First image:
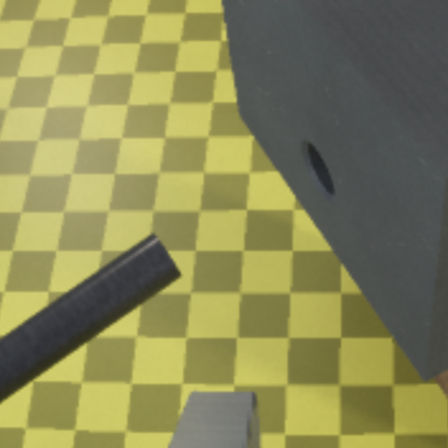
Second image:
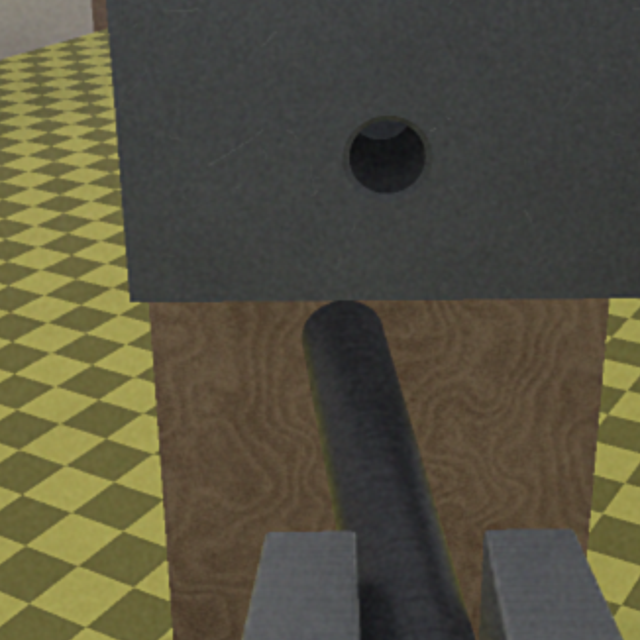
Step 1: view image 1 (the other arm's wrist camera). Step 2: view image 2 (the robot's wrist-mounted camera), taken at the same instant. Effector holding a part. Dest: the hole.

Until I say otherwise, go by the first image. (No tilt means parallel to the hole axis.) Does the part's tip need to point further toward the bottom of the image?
Yes
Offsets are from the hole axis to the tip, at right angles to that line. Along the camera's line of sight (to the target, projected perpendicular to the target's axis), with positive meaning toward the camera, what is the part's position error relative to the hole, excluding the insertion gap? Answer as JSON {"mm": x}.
{"mm": -16.0}
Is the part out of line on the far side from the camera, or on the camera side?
On the far side from the camera, 16.0 mm.
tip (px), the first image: [166, 254]
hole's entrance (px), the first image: [317, 170]
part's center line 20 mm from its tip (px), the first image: [90, 307]
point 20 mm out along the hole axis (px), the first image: [231, 212]
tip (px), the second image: [342, 336]
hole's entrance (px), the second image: [387, 159]
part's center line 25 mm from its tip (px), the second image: [368, 441]
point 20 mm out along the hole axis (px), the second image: [393, 202]
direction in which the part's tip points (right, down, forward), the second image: [-0.13, -0.49, 0.86]
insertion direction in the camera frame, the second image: [-0.02, -0.41, 0.91]
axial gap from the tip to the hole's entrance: 33.7 mm
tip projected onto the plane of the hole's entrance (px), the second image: [340, 245]
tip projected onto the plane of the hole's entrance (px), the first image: [304, 187]
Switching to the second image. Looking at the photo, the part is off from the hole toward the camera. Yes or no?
No
